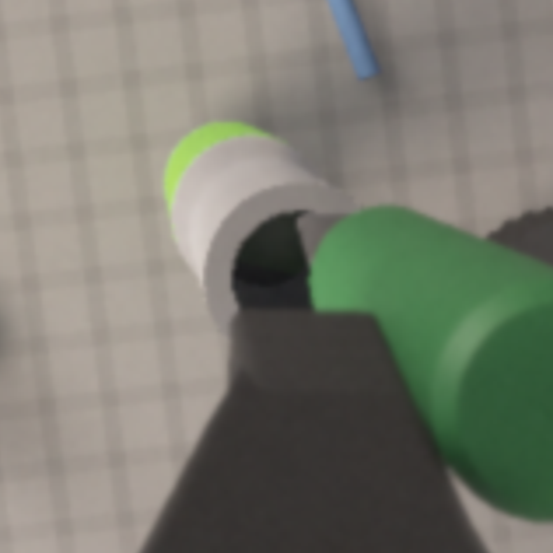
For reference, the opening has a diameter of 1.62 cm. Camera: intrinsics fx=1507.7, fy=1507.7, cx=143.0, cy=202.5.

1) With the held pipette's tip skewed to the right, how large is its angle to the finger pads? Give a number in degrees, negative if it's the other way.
0

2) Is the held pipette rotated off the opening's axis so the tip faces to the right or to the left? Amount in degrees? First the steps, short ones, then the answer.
Tip at x=306, y=223
50 mm back along its center line: x=384, y=279
If it were straight, that would be at x=373, y=284
The difference has a component of 10.6 px to the right
At about 12.45 px/mm, that's 10.6 / 12.45 = 0.9 mm
Its back end leans asin(0.9 / 50) = 1° that way, so its tip points to the left
Final answer: Left, 1°

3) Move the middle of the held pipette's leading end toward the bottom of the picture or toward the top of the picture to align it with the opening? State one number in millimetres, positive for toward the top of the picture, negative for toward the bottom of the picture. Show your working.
Tip at x=306, y=223, opening at x=298, y=277
Gap along the axis ≈ 7.8 mm
Pushed straight in, it lands at x=299, y=217
Its miss has a component of 60.9 px toward the top of the picture
Scale that way ≈ 8.37 px/mm
Offset = 60.9 / 8.37 = 7.3 mm
Final answer: -7.3

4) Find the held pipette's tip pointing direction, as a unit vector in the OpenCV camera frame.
[-0.02, -0.08, 1.00]
